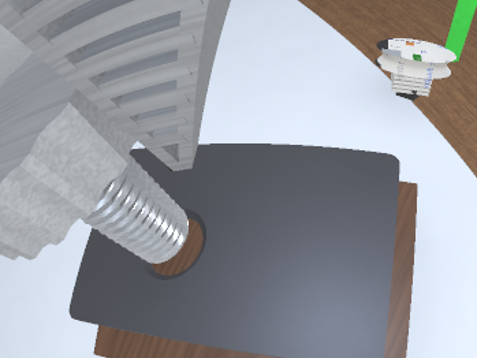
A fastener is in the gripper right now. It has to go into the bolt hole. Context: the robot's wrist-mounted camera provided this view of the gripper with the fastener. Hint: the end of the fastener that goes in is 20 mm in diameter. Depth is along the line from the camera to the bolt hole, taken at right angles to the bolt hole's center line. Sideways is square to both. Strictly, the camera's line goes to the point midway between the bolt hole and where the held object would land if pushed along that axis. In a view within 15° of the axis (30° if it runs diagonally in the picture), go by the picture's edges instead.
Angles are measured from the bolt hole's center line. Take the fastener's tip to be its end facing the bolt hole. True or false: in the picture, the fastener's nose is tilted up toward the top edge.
True
